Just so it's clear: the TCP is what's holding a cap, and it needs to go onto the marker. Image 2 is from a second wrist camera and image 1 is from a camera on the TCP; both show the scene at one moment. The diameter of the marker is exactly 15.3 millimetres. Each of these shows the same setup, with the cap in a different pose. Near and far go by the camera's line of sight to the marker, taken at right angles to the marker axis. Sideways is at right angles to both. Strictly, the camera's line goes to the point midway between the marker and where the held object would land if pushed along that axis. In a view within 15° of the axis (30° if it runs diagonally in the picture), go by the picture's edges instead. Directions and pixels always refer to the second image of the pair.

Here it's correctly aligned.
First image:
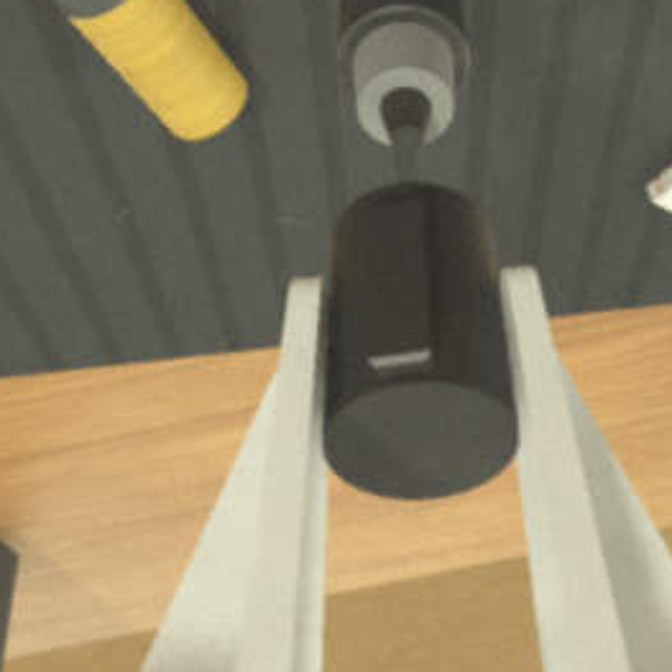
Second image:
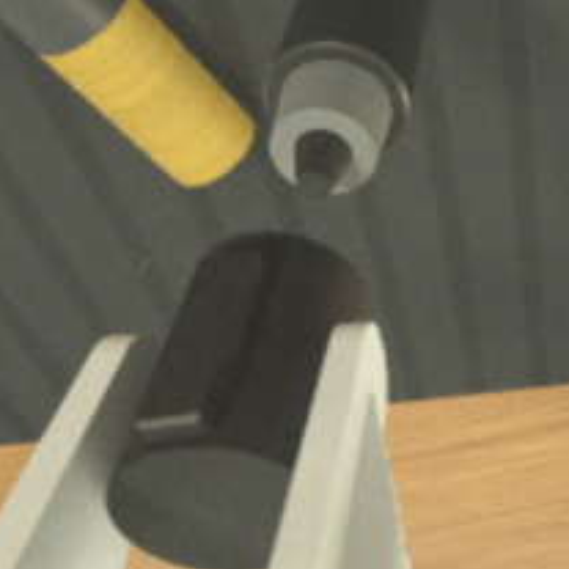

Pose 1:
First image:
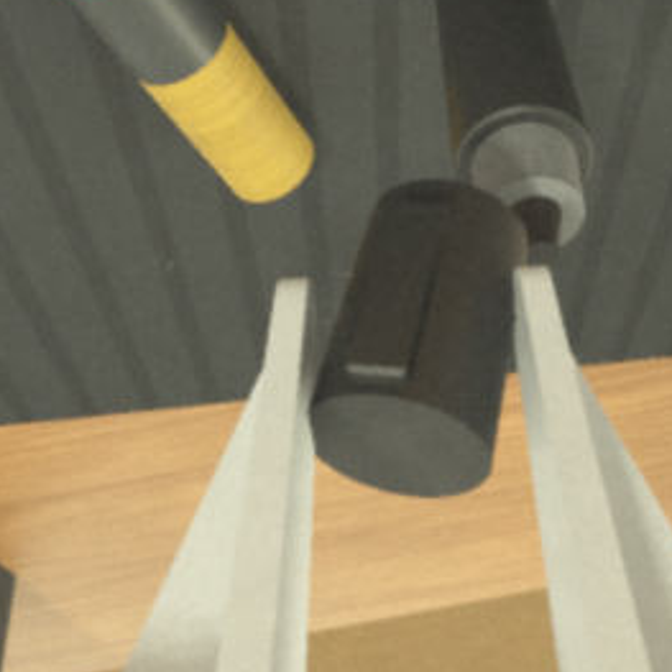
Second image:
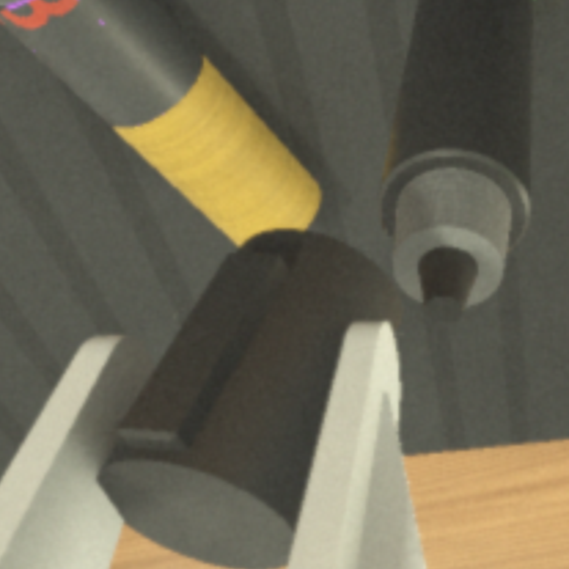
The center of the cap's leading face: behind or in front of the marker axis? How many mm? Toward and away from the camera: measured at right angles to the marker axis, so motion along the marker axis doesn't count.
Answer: 5.0 mm in front

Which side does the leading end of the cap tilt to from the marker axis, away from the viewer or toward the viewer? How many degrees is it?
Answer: 9° toward

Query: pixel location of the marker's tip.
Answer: (443, 310)

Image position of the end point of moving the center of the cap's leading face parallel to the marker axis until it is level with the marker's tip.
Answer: (326, 260)

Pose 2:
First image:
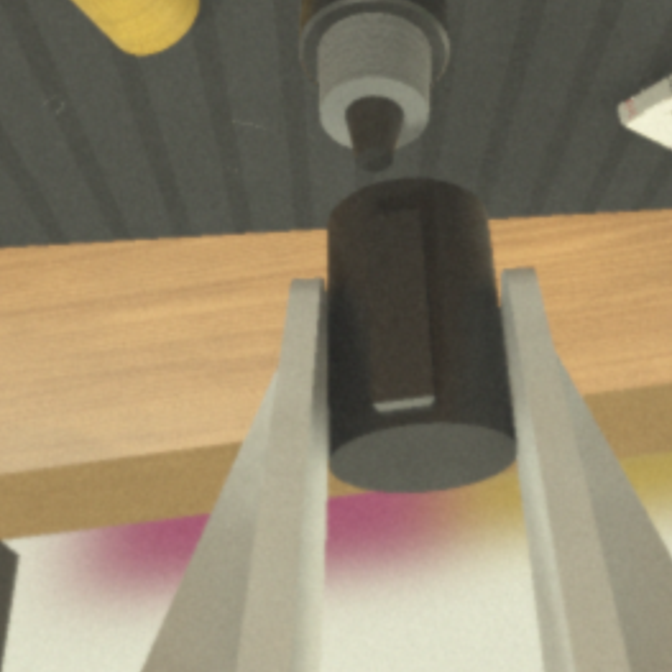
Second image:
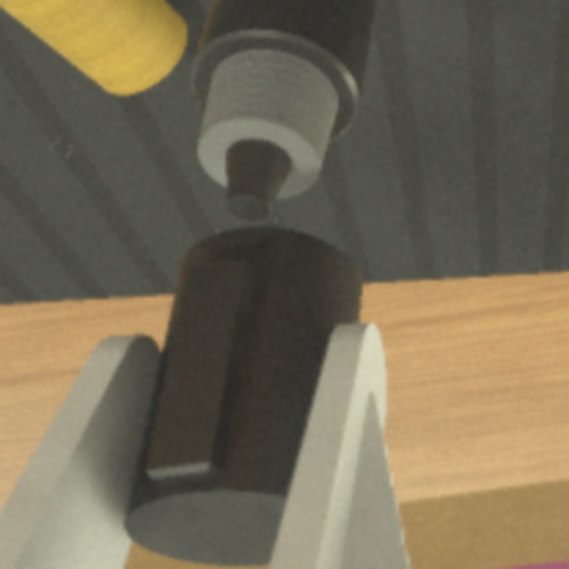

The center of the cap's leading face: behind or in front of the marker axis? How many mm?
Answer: 0.5 mm behind

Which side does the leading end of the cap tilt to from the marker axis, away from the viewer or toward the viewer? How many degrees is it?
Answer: 2° toward

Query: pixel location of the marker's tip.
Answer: (247, 208)

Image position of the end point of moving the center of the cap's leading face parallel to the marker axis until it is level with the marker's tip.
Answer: (286, 218)

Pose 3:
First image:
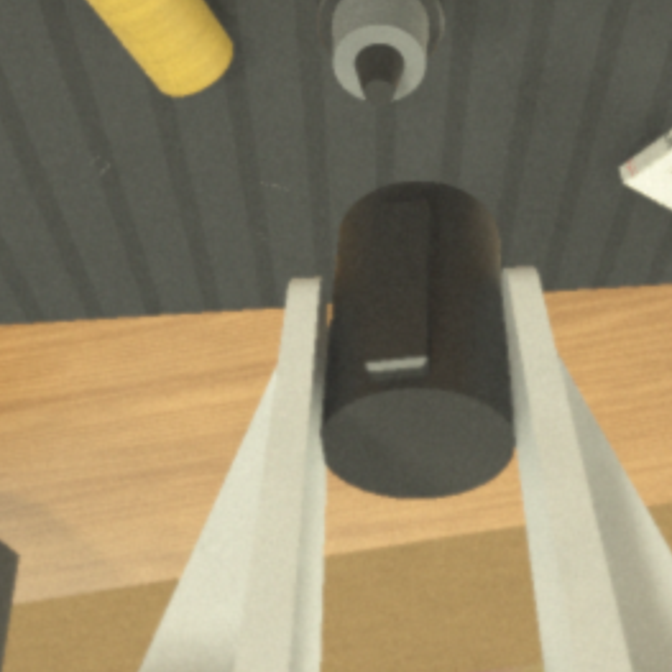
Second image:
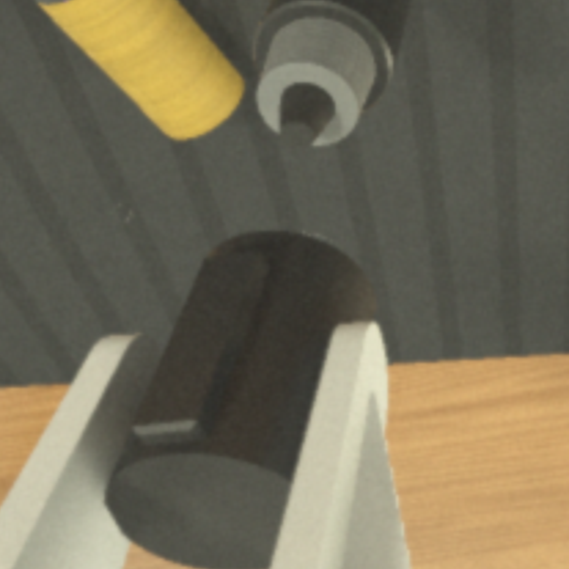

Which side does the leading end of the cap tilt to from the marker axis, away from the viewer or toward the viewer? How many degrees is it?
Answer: 1° toward

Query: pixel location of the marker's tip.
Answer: (296, 135)

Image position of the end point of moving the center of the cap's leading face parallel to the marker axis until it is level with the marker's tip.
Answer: (336, 136)

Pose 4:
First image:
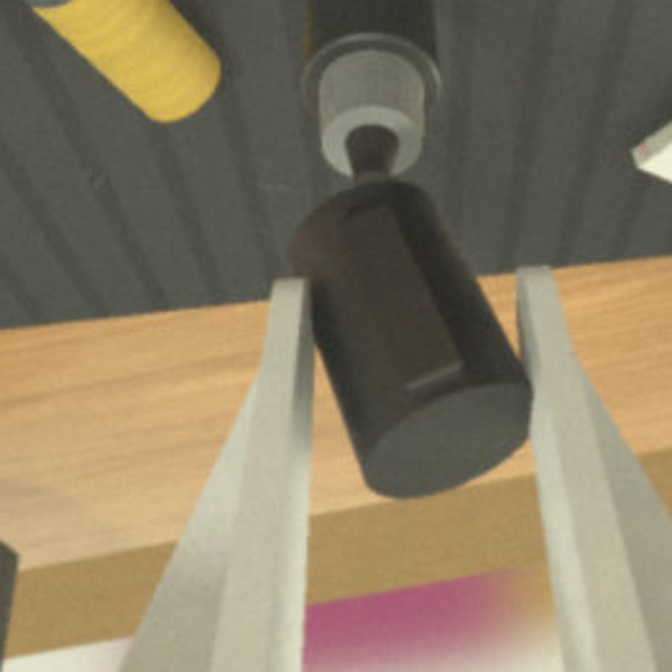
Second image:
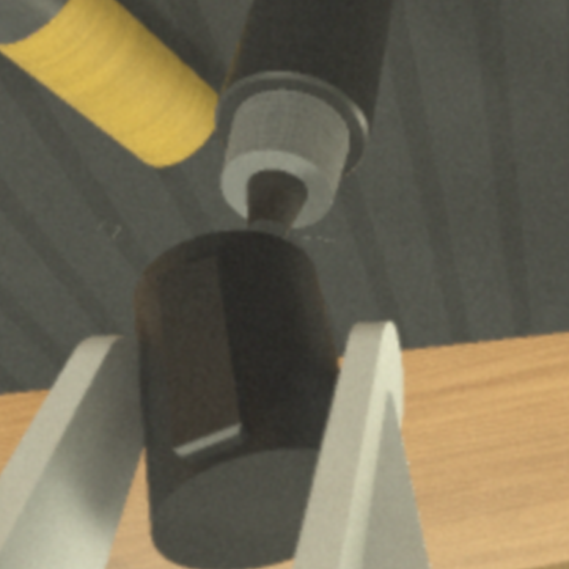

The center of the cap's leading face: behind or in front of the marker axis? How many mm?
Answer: 3.6 mm in front

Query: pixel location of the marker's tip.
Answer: (266, 232)

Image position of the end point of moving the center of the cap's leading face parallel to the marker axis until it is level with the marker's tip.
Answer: (252, 208)
